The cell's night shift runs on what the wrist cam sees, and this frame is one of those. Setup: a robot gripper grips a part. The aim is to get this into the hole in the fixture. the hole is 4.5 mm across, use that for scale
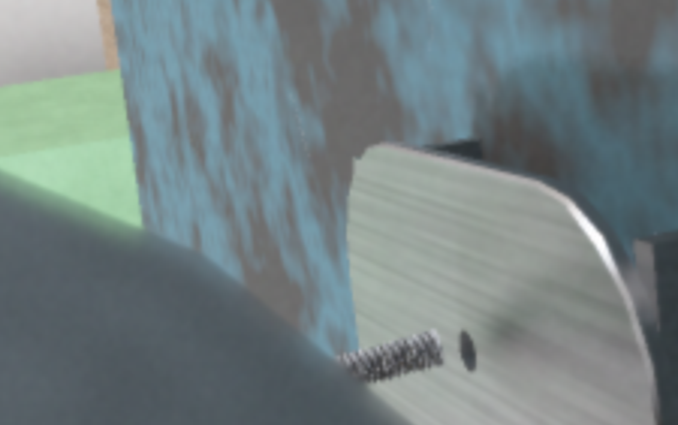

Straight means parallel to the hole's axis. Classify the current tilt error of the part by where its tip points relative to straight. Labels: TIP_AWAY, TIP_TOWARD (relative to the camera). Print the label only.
TIP_TOWARD
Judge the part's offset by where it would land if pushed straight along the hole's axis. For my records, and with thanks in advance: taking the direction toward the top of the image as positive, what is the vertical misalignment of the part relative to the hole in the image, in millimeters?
+1.0 mm
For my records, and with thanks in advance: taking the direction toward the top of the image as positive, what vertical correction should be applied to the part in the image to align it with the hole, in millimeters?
-1.0 mm
